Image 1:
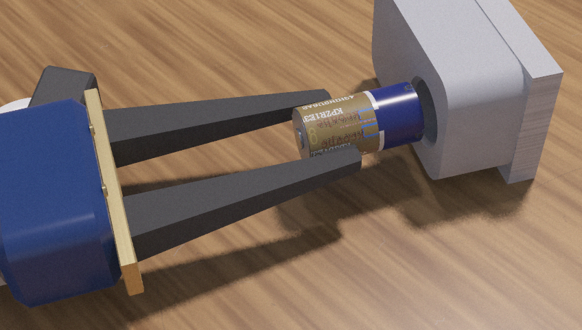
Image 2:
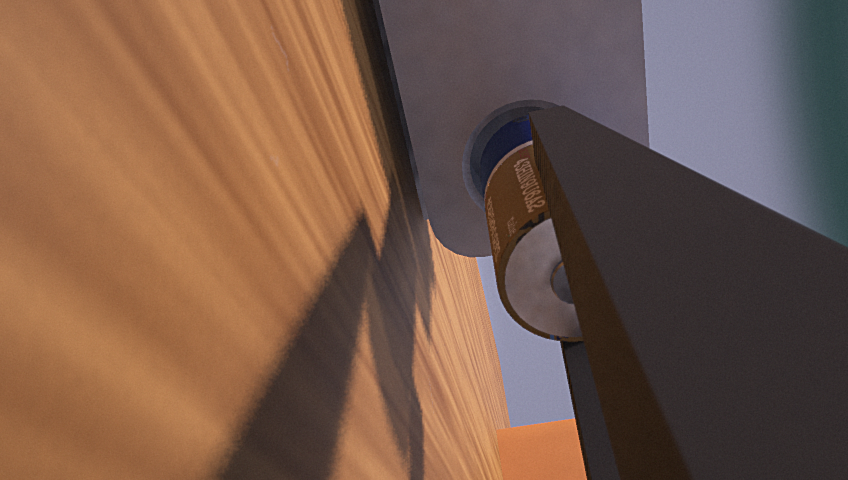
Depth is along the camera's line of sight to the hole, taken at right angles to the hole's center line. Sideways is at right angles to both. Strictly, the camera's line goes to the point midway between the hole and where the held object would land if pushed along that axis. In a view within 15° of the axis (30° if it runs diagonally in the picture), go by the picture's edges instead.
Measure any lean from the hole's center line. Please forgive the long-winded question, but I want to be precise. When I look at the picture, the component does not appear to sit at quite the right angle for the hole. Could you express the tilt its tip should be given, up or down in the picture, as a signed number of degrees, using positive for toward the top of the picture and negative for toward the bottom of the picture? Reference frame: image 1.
-2°

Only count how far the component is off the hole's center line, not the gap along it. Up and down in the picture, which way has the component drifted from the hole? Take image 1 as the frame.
Up

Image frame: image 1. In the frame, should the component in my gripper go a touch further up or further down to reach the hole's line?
down

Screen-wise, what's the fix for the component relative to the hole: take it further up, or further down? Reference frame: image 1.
Take it further down on the screen.
